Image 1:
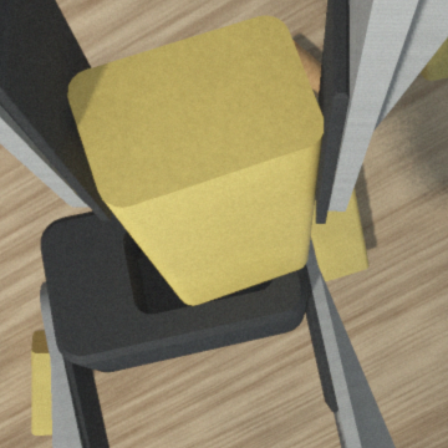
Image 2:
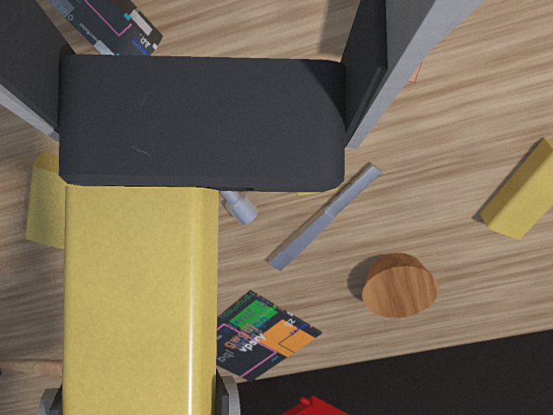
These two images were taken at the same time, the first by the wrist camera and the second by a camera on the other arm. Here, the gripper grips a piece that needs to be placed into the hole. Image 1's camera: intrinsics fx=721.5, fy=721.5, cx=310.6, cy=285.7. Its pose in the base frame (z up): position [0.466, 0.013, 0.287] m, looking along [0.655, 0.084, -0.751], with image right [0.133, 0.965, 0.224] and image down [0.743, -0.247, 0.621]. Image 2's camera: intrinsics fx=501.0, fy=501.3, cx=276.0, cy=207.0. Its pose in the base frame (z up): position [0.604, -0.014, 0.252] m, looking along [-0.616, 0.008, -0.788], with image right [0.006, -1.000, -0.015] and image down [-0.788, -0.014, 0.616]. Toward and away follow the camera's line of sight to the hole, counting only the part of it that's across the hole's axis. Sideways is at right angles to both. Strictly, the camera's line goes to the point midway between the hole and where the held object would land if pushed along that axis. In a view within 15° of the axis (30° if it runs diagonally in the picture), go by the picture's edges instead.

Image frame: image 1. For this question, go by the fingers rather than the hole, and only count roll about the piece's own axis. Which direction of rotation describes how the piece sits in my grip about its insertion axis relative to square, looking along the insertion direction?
Counterclockwise

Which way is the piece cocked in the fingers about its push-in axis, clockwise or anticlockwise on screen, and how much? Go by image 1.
anticlockwise, 20°

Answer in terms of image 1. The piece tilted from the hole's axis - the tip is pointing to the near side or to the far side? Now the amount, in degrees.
0°

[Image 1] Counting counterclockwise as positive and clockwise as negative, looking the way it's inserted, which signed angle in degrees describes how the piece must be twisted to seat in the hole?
-7°

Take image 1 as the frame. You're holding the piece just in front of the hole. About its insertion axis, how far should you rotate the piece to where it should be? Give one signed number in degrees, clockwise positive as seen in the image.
+7°

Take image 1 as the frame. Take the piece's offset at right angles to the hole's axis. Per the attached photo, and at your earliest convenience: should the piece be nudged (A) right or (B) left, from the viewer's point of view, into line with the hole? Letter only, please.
B

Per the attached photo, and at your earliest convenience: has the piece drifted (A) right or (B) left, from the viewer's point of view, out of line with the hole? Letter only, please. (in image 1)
A
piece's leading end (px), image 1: [234, 246]
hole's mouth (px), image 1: [198, 257]
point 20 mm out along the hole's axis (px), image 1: [183, 227]
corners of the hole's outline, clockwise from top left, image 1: [120, 227], [257, 198], [277, 287], [137, 318]
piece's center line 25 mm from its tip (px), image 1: [223, 206]
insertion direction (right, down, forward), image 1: [-0.03, 0.20, 0.98]
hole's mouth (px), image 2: [183, 188]
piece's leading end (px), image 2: [146, 188]
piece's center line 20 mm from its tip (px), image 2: [144, 294]
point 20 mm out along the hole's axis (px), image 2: [181, 294]
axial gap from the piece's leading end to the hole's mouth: 0 mm
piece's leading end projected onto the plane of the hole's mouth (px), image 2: [146, 187]
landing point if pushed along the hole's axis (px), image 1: [234, 246]

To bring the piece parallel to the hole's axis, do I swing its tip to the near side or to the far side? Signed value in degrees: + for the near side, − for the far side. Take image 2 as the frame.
0

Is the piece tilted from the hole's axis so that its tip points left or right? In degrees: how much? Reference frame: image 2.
0°

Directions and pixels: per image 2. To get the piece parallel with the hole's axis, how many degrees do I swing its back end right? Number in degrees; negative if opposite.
0

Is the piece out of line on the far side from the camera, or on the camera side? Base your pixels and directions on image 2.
On the far side from the camera, 2 mm.
